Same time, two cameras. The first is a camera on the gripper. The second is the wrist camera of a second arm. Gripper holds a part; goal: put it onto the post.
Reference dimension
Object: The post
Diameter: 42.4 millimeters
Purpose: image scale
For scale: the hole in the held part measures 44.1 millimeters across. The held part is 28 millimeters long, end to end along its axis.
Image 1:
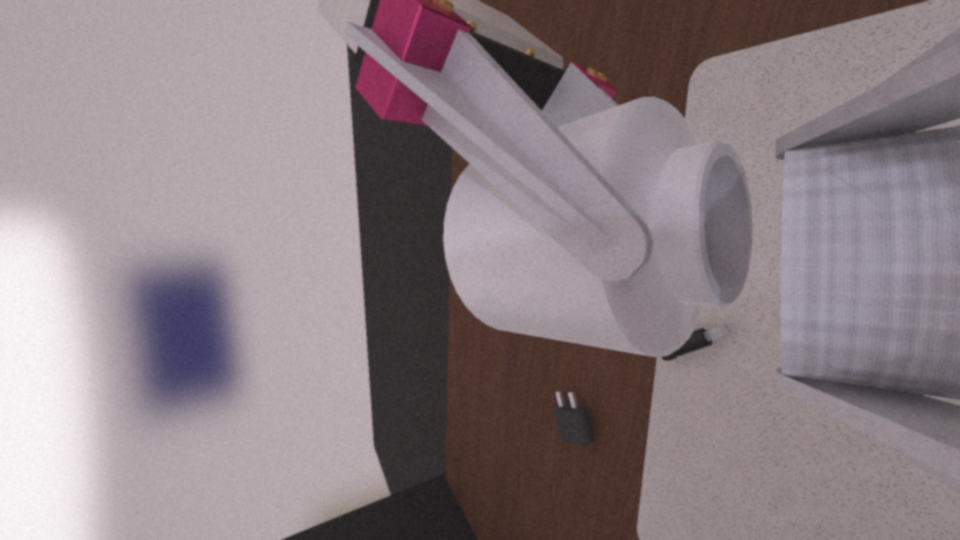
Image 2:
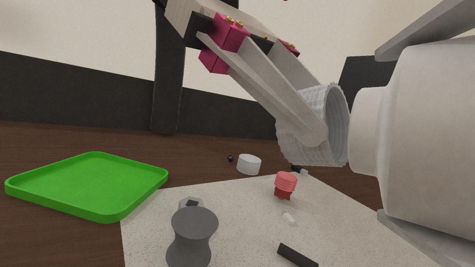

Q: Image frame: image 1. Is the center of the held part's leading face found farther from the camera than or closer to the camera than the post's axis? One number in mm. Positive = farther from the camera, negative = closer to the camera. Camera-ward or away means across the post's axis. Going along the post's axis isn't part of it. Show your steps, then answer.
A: Image 1: leading end at [784, 263], post at [729, 224]
Image 2: leading end at [339, 124], post at [358, 130]
Let g be the gap along the axis, d the offset away from image 1's camera, and s the offset downward in image 1
s ≈ 10.1 mm
In image 1 it looks 10.3 mm out along the axis: 0.96 g + 0.28 d - 0.01 s = 10.3
In image 2 it looks -3.2 mm across the axis (down is positive): 1.0 d - 0.09 s = -3.2
Solving: g = 11.5 mm, d = -2.3 mm
Answer: -2.3
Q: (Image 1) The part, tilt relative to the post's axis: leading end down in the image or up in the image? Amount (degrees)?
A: up, 1 degree
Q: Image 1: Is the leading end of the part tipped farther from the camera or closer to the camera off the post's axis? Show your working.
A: If it were straight, the part would be seen about 79° from end-on
It's seen about 89° from end-on
Its tail end leans 89 - 79 = 10° farther from the camera, so its leading end points closer to the camera
Answer: closer
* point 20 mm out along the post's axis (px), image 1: [835, 215]
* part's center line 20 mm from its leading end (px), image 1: [914, 263]
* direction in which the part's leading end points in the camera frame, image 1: [-0.77, -0.01, 0.64]
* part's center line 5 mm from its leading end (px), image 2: [330, 124]
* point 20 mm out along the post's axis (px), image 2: [318, 128]
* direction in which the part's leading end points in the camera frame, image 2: [0.71, -0.08, -0.70]
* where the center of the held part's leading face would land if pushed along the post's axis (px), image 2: [362, 125]
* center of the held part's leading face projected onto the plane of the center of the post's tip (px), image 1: [726, 263]
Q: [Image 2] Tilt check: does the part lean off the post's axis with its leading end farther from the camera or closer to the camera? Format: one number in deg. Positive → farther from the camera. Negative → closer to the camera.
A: -2
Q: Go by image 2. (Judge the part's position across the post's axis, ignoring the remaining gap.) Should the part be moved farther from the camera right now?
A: No
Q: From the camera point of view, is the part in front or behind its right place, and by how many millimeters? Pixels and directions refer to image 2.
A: Behind, 9.8 mm
